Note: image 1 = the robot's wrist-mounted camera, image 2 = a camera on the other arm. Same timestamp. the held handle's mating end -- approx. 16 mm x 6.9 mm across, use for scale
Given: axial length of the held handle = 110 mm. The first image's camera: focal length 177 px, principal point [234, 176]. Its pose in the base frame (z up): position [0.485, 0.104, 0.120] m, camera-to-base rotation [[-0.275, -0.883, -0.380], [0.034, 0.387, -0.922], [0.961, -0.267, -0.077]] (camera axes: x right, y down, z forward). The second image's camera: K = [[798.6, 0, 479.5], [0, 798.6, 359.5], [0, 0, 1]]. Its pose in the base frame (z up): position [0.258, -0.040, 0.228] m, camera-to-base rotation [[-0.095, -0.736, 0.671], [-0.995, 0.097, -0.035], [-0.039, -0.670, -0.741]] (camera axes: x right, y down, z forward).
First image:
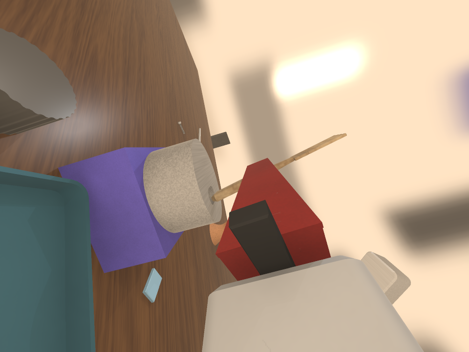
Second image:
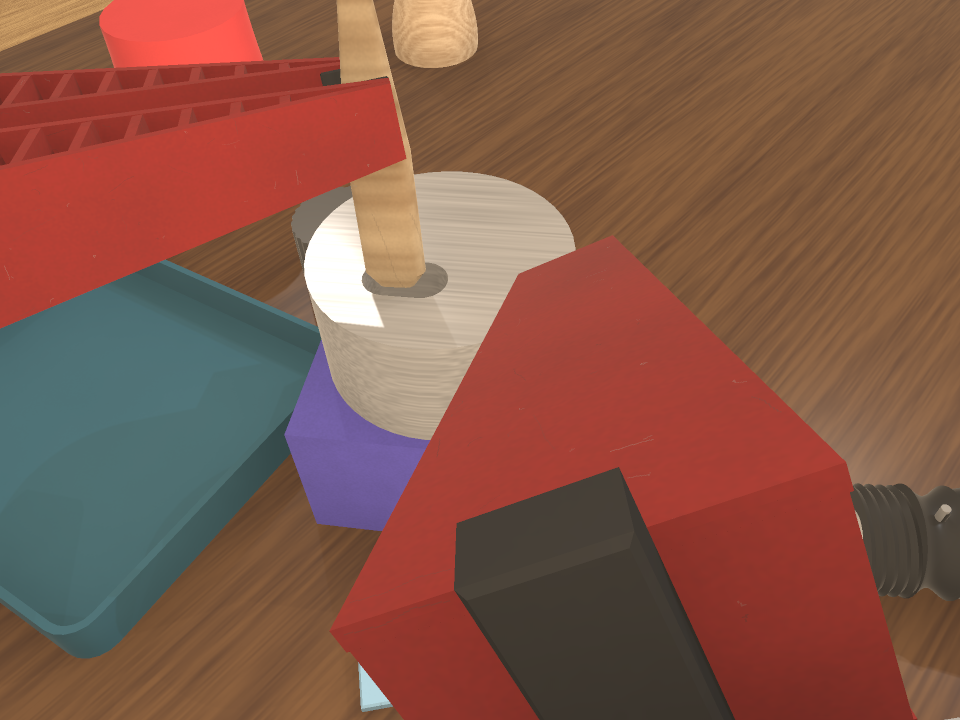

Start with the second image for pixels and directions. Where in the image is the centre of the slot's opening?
[404, 278]
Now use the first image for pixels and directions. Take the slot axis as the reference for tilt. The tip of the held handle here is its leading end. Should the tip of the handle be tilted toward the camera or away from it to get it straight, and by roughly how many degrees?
Toward the camera, 7°
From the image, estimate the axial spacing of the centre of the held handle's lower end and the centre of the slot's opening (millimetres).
0.8 mm
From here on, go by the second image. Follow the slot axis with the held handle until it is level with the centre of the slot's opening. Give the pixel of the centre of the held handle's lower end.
[398, 285]
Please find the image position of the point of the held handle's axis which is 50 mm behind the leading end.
[368, 91]
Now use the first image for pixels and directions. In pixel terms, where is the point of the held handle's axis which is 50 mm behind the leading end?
[266, 171]
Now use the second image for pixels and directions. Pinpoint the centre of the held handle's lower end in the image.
[397, 283]
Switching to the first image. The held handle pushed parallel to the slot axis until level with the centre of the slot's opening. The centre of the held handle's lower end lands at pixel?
[212, 198]
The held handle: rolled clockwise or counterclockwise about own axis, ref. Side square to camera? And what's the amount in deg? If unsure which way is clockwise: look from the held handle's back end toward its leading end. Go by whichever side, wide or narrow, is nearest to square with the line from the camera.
Counterclockwise, 8°
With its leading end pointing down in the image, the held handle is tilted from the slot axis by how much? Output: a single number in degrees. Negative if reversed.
+11
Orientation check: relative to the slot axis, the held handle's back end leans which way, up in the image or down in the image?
Up
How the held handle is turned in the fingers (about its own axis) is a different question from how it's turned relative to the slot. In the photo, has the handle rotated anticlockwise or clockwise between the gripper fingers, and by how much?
It has rotated 23° clockwise between the fingers.
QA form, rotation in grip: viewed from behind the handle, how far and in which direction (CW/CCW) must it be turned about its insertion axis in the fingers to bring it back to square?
23° CCW
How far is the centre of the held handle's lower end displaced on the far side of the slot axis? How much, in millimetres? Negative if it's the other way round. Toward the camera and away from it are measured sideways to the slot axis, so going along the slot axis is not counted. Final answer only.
-0.5
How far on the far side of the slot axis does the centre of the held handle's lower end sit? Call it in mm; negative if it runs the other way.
-0.5
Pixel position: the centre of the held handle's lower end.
[213, 198]
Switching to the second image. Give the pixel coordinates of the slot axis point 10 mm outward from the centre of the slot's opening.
[400, 249]
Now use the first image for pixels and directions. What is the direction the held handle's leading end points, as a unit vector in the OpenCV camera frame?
[-0.88, 0.45, 0.17]
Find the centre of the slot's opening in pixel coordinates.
[211, 195]
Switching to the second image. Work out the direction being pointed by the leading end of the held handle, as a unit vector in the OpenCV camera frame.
[0.07, 0.81, 0.58]
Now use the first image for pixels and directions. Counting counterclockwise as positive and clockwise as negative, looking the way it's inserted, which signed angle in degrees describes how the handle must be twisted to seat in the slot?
3°
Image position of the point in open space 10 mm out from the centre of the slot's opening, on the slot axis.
[223, 191]
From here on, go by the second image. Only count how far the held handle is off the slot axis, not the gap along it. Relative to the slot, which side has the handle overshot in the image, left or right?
Left
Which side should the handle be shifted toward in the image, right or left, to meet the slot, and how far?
Right, 2.0 mm
